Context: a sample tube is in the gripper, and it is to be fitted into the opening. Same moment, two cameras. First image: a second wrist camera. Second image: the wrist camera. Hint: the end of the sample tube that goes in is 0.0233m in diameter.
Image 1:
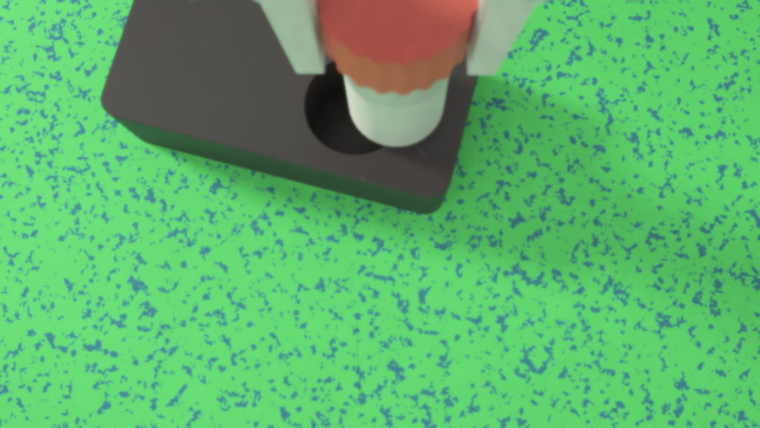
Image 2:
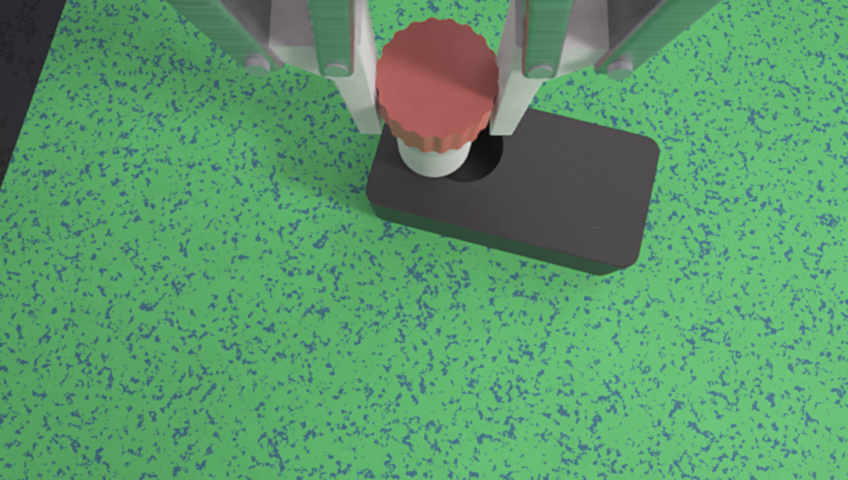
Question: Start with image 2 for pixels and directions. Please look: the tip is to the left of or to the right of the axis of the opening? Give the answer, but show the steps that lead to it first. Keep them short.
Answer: Tip at (433, 142), opening at (464, 144)
Gap along the axis ≈ 1.8 mm
Pushed straight in, it lands at (433, 144)
Its miss has a component of 30.6 px to the left
Scale that way ≈ 3.03 px/mm
Offset = 30.6 / 3.03 = 10.1 mm
Final answer: left
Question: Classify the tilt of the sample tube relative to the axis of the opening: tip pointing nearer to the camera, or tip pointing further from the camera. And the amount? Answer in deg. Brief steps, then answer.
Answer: Tip at (433, 142)
50 mm back along its center line: (437, 82)
If it were straight, that would be at (435, 70)
The difference has a component of 11.6 px nearer to the camera
At about 3.95 px/mm, that's 11.6 / 3.95 = 2.9 mm
Its upper end leans asin(2.9 / 50) = 3° that way, so its tip points further from the camera
Final answer: further, 3°
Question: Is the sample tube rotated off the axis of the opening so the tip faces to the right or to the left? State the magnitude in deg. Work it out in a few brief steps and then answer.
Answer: Tip at (433, 142)
50 mm back along its center line: (437, 82)
If it were straight, that would be at (435, 70)
The difference has a component of 3.1 px to the right
At about 4.21 px/mm, that's 3.1 / 4.21 = 0.7 mm
Its upper end leans asin(0.7 / 50) = 1° that way, so its tip points to the left
Final answer: left, 1°
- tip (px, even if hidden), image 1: (396, 102)
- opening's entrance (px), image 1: (355, 104)
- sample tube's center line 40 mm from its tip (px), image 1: (396, 25)
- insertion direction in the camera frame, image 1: [0.01, 0.17, 0.99]
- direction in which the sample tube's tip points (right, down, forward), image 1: [0.02, 0.23, 0.97]
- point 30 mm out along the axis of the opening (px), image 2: (471, 107)
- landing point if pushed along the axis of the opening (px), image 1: (396, 105)
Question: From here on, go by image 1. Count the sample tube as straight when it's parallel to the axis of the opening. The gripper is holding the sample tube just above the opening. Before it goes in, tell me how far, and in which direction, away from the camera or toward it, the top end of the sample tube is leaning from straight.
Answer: 3 degrees, away from the camera
